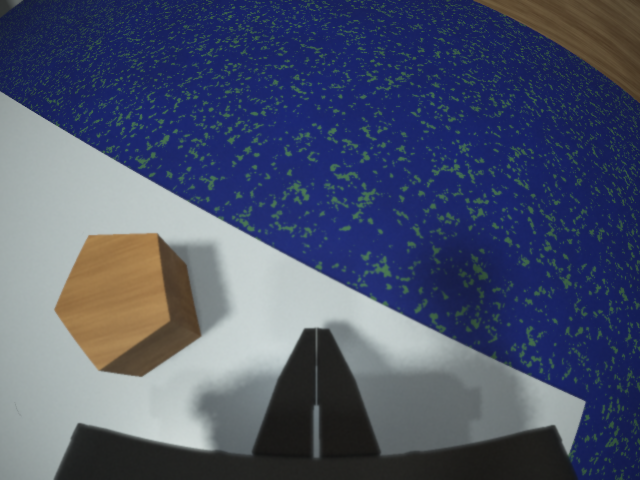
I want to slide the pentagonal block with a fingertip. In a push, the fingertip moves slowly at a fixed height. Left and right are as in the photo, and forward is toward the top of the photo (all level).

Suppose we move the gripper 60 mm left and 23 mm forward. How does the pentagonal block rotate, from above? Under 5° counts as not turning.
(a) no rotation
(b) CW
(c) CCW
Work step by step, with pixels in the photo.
The push goes from (316, 332) to (152, 262).
In the photo, it goes mostly left.
The center of mass is at (129, 303).
The push's line passes above the center of mass.
Pushing left, above the center of mass, turns it counterclockwise.
Answer: c
